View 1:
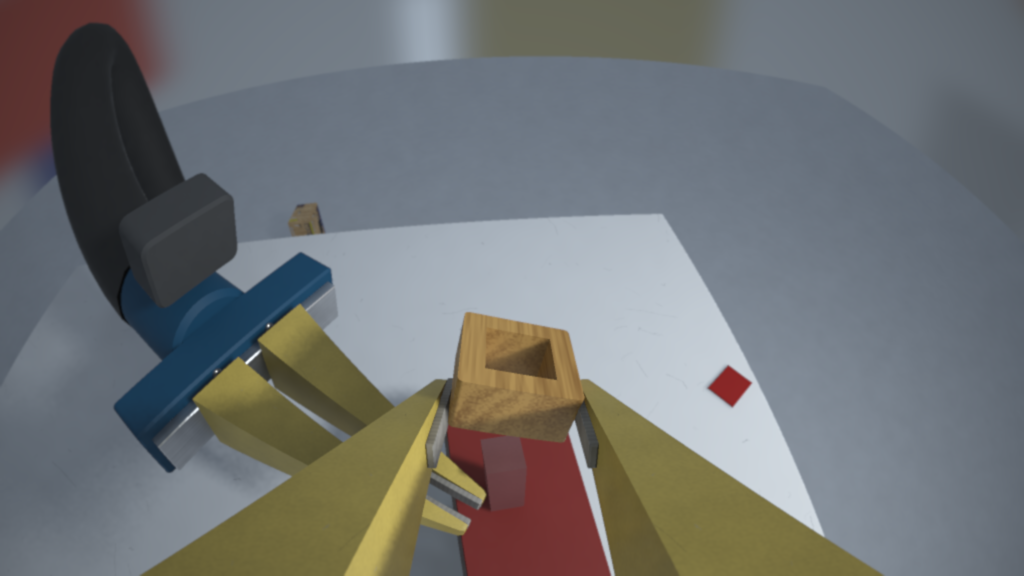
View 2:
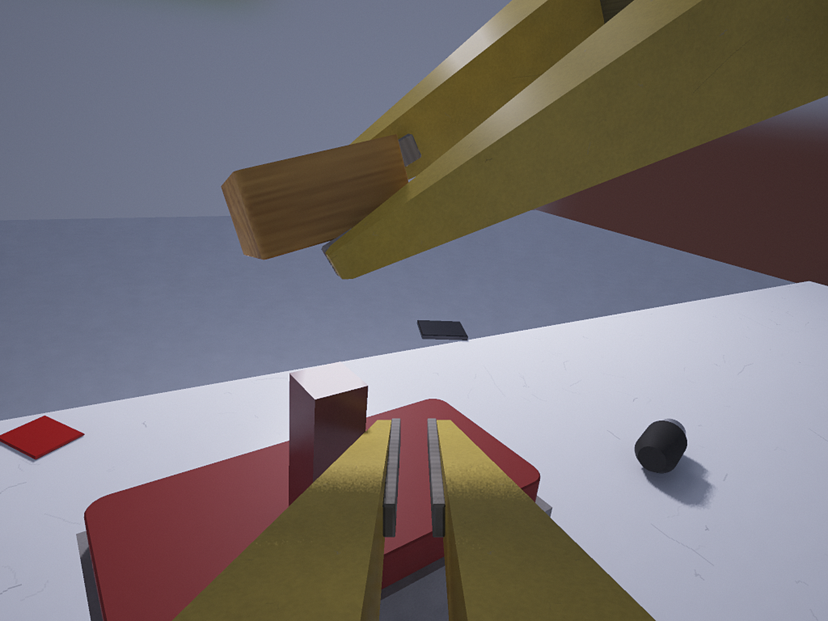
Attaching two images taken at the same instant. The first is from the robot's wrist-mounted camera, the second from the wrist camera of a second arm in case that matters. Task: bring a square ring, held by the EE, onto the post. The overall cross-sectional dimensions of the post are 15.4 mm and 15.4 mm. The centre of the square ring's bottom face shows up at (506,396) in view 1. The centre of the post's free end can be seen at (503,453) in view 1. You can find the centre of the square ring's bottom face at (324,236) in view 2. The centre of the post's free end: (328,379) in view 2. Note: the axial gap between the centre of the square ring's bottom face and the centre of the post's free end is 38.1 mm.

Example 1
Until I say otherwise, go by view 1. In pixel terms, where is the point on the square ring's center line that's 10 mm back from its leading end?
(513,372)
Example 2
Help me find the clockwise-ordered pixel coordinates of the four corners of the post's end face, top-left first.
(480,439), (518,433), (526,467), (486,474)
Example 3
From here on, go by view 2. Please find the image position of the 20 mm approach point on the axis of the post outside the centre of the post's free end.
(330,308)
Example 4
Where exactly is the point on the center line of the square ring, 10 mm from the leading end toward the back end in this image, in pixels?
(312,195)
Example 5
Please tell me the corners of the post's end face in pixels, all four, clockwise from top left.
(289,372), (340,361), (368,385), (314,399)
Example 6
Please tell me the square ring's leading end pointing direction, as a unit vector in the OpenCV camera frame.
[0.25, 0.94, 0.24]
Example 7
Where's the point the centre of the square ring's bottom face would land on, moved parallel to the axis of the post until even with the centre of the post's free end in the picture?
(320,377)
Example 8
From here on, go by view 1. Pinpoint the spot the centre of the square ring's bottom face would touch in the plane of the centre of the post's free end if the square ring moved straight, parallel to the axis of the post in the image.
(507,449)
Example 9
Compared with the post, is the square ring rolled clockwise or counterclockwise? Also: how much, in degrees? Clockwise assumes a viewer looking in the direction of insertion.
Clockwise, 11°
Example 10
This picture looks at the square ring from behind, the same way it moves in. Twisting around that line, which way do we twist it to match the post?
Counterclockwise.
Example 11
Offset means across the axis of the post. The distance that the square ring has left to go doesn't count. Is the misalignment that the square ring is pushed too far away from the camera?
Yes
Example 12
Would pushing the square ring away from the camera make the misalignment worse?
Yes
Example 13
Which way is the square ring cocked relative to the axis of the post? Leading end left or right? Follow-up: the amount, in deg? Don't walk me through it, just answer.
Left, 14°
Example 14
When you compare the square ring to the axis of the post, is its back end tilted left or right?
Right
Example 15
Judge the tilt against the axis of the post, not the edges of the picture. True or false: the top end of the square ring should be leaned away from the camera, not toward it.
False
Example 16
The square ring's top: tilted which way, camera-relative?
Away from the camera.
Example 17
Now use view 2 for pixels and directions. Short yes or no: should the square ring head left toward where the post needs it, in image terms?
No
